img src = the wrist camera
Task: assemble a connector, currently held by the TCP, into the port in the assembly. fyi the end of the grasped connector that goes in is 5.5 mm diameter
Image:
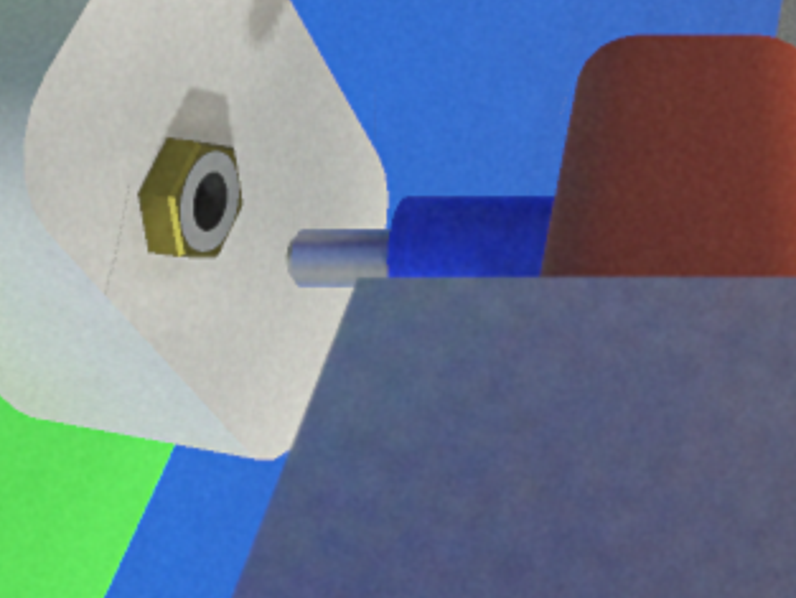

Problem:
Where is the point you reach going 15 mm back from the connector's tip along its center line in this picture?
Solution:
(448, 258)
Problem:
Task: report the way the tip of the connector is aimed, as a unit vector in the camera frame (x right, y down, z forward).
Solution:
[-0.99, 0.01, 0.12]
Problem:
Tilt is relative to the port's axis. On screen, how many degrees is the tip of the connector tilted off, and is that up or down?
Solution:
8°, down
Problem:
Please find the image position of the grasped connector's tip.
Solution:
(294, 258)
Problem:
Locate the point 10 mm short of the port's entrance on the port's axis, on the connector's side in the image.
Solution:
(301, 213)
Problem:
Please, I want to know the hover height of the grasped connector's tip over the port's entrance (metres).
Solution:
0.0106
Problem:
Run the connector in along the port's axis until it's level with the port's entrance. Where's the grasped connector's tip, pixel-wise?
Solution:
(196, 244)
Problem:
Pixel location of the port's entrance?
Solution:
(210, 201)
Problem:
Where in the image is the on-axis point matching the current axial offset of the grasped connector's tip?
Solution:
(307, 214)
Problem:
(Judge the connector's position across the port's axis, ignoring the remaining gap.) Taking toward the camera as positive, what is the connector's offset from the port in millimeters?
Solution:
1.1 mm
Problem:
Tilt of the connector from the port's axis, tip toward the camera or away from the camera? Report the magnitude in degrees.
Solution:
8° toward
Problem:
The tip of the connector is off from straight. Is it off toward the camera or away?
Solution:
toward
